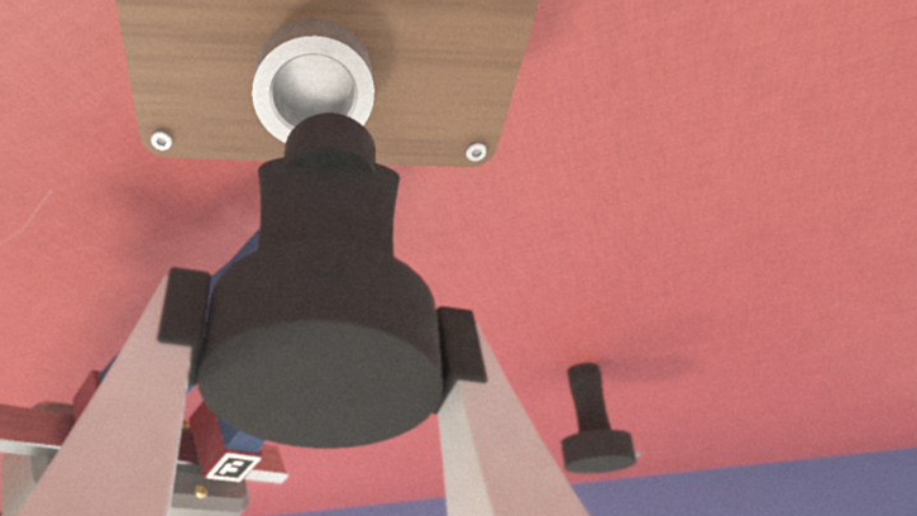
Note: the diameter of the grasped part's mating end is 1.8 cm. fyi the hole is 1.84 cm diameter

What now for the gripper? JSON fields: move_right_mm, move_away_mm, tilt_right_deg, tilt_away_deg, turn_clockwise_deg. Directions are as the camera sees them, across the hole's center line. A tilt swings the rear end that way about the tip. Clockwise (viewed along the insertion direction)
{"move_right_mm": -3.2, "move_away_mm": 2.8, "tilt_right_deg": 3, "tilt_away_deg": -5, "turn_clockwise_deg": 0}
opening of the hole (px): (313,96)
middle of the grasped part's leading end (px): (330,149)
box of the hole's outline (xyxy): [272, 57, 354, 132]
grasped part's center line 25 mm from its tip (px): (326,241)
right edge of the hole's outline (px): (354,95)
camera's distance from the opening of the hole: 16.2 cm
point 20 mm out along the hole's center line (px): (314,147)
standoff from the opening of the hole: 25.0 mm
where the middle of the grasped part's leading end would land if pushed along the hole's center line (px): (327,84)
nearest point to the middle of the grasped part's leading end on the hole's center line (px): (314,162)
